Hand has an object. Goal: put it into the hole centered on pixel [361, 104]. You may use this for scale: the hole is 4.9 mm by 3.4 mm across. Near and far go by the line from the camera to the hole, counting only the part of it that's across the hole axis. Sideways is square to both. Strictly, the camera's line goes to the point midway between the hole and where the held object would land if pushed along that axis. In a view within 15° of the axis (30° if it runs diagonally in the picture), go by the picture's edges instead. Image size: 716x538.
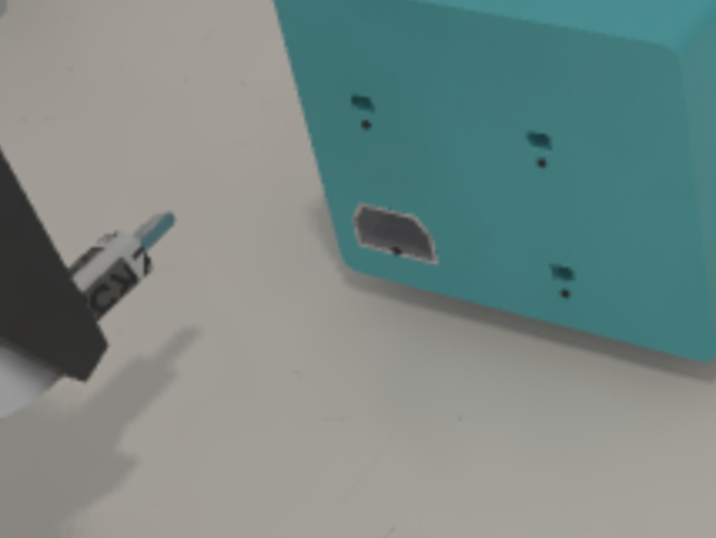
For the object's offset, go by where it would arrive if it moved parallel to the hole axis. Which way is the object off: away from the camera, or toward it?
away
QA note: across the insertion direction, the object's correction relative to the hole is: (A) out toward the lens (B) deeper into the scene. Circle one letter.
A
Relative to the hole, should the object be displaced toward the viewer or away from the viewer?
Toward the viewer
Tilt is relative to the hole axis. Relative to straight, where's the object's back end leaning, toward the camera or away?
It's leaning away from the camera.
